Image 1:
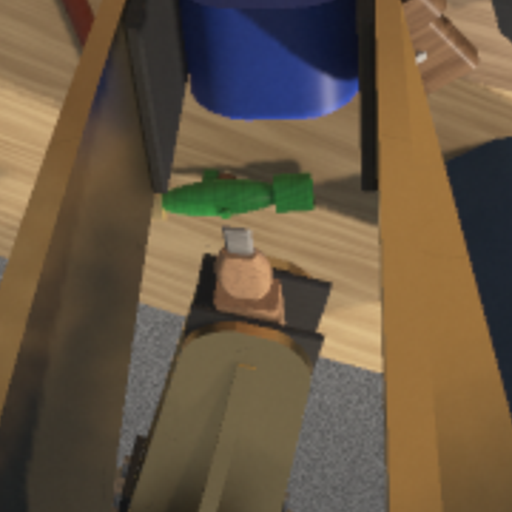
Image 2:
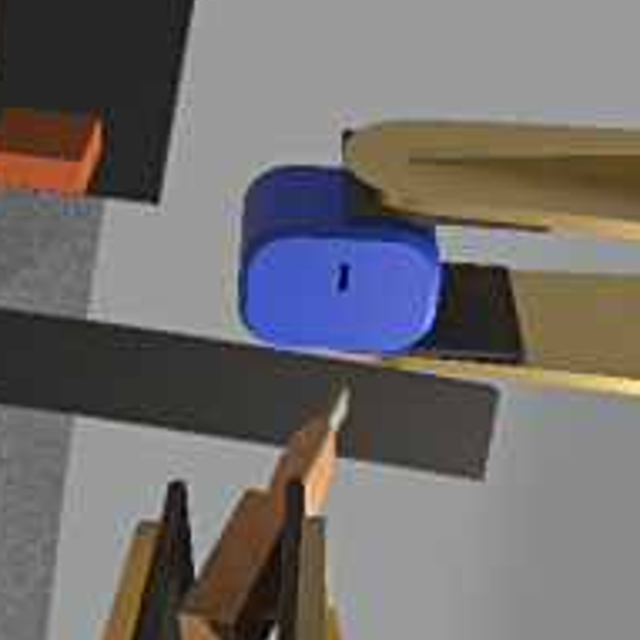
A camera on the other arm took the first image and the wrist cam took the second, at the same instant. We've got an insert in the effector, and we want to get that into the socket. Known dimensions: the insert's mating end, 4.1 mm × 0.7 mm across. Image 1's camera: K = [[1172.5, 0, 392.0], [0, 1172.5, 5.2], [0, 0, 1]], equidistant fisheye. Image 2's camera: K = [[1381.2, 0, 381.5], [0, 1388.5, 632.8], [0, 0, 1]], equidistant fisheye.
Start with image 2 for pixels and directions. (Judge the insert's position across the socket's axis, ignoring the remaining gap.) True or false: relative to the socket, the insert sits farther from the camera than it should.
False

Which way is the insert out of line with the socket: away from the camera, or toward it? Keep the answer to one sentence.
It is out of line toward the camera.

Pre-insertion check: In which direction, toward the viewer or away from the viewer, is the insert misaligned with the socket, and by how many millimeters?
Toward the viewer, 5 mm

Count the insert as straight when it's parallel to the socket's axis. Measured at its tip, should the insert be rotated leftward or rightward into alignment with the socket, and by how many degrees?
Leftward, 19°

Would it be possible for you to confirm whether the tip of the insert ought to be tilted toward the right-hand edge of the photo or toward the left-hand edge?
It ought to be tilted toward the left-hand edge.

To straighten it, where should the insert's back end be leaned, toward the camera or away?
It should be leaned away from the camera.

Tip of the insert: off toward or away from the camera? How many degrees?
Away, 4°

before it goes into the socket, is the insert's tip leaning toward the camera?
no
